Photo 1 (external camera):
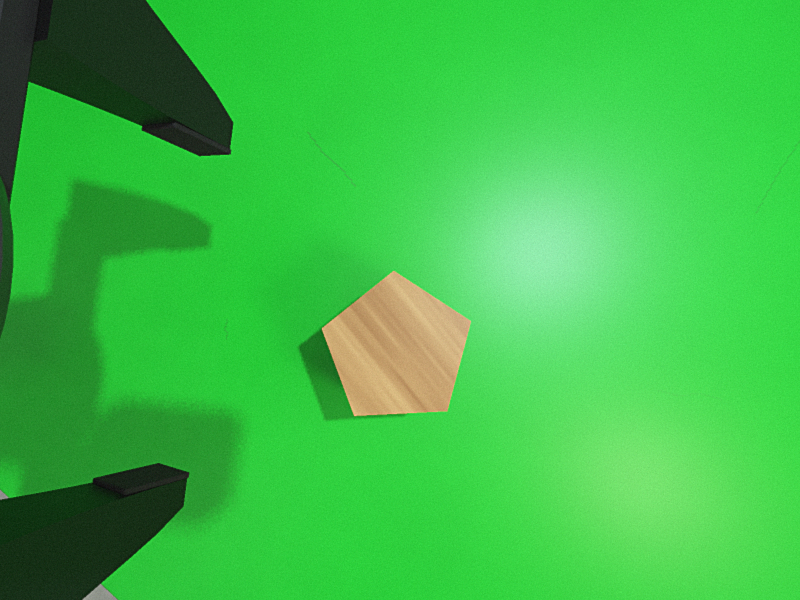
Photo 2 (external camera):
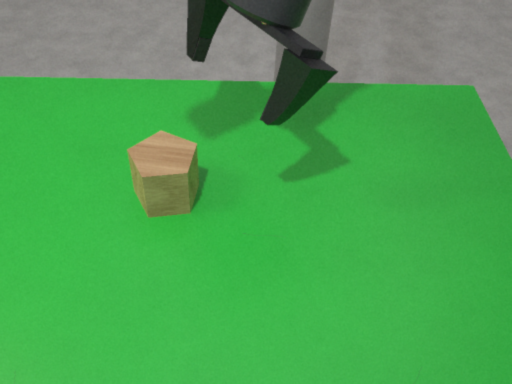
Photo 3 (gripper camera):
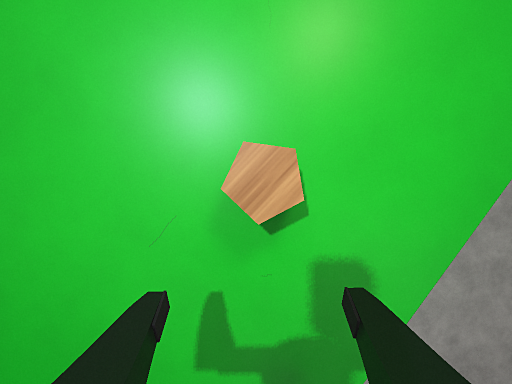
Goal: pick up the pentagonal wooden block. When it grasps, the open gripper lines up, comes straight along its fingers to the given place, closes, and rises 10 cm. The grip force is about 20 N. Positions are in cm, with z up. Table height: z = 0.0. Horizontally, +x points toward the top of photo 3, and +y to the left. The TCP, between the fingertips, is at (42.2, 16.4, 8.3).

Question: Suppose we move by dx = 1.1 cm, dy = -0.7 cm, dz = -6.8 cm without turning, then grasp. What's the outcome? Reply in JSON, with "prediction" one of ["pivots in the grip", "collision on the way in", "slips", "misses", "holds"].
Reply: {"prediction": "misses"}
